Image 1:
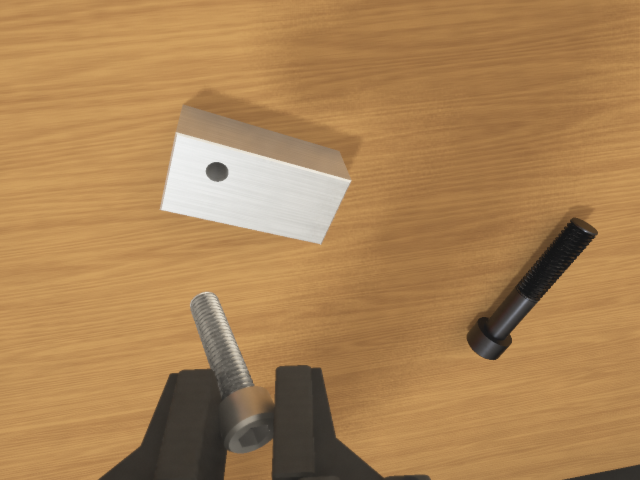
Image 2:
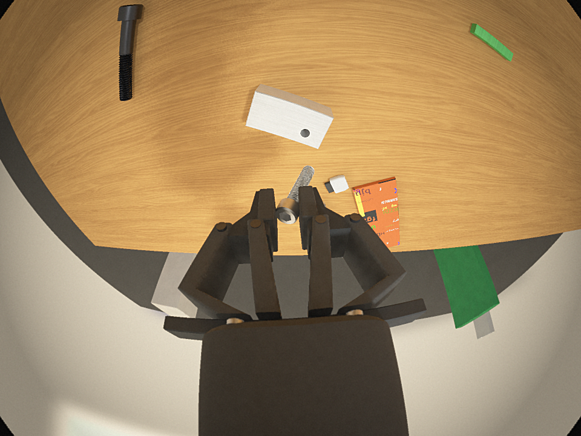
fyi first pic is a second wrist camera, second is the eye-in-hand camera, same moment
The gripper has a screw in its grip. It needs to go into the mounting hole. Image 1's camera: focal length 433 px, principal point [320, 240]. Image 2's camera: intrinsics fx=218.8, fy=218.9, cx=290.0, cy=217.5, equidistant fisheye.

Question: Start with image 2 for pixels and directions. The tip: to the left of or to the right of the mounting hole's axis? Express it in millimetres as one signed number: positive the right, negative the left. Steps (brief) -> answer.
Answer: Tip at [308, 170], mounting hole at [305, 133]
Gap along the axis ≈ 65.2 mm
Pushed straight in, it lands at [307, 128]
Its miss has a component of 2.7 px to the right
Scale that way ≈ 1.12 px/mm
Offset = 2.7 / 1.12 = 2.4 mm
Final answer: +2.4

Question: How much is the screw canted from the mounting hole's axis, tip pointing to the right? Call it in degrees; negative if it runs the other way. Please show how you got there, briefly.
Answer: Tip at [308, 170]
30 mm back along its center line: [293, 200]
If it were straight, that would be at [309, 202]
The difference has a component of 16.1 px to the left
At about 1.83 px/mm, that's 16.1 / 1.83 = 8.8 mm
Its back end leans asin(8.8 / 30) = 17° that way, so its tip points to the right
Final answer: +17

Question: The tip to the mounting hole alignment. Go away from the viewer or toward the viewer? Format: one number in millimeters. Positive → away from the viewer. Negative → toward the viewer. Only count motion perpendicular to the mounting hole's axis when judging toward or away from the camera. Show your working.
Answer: Image 2: tip at [308, 170], mounting hole at [305, 133]
Image 1: tip at [203, 302], mounting hole at [217, 172]
Let g be the gap along the axis, d the offset away from image 2's camera, and s the offset to the right in image 2
s ≈ 2.4 mm
In image 2 it looks 23.9 mm out along the axis: 0.43 g + 0.9 d - 0.01 s = 23.9
In image 1 it looks 35.8 mm out along the axis: 0.48 g - 0.86 d + 0.19 s = 35.8
Solving: g = 65.3 mm, d = -4.6 mm
Final answer: +4.6
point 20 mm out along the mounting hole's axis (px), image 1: [215, 199]
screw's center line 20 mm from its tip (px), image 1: [223, 355]
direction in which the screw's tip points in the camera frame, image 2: [0.34, -0.71, 0.62]
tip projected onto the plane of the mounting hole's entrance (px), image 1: [212, 182]
